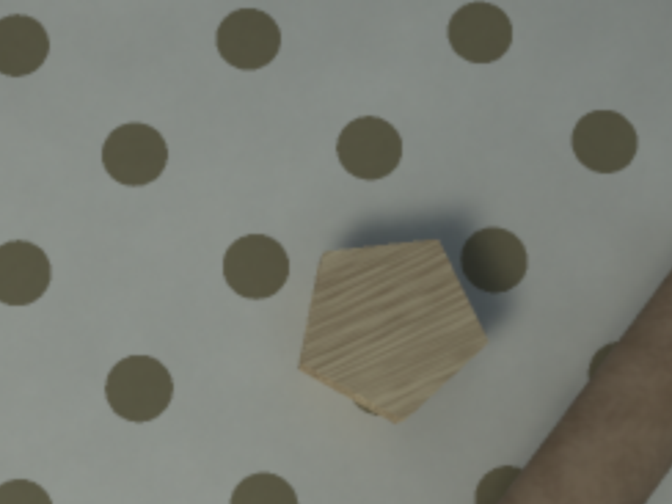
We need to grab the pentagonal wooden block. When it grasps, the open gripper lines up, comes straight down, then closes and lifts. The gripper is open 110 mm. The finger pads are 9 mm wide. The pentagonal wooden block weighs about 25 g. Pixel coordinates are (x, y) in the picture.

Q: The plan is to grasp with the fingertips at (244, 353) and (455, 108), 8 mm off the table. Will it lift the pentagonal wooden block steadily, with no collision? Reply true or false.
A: false
